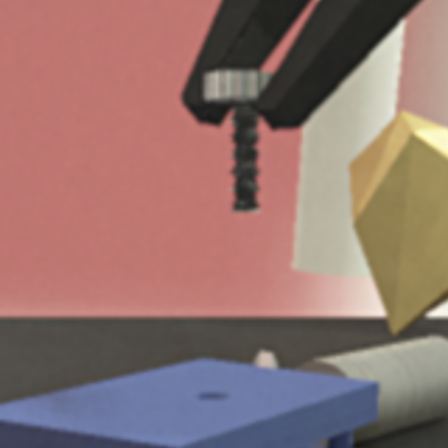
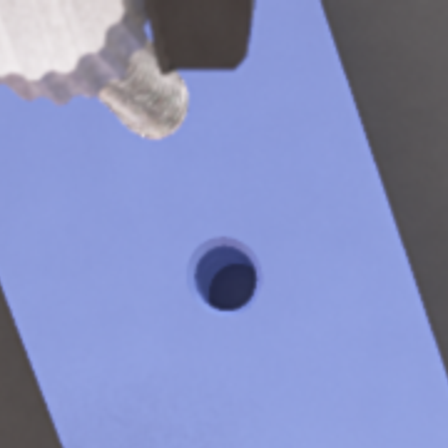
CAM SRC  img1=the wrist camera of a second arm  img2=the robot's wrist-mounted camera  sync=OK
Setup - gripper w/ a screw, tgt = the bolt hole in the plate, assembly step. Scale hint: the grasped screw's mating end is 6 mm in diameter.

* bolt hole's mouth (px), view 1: (208,395)
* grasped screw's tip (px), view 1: (245,213)
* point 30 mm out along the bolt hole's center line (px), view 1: (218,231)
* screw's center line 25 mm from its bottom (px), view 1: (245,77)
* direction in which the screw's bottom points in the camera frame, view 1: [0.00, 1.00, -0.01]
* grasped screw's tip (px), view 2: (154,101)
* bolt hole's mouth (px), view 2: (224,277)
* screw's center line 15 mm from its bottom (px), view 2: (85,26)
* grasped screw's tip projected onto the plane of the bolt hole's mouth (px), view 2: (234,221)
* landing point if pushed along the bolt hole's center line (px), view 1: (235,393)
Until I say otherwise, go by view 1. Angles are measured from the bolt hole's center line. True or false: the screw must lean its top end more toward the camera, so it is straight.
True
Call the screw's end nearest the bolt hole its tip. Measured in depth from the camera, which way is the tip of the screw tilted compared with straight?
Toward the camera
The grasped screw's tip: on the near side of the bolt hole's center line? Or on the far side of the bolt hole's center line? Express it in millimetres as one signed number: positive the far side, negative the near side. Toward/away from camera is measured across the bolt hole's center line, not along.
3
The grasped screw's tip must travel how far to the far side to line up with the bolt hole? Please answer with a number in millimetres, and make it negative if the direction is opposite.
-3
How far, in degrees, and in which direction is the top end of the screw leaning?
4° to the left
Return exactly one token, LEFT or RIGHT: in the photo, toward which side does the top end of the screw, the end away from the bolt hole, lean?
LEFT
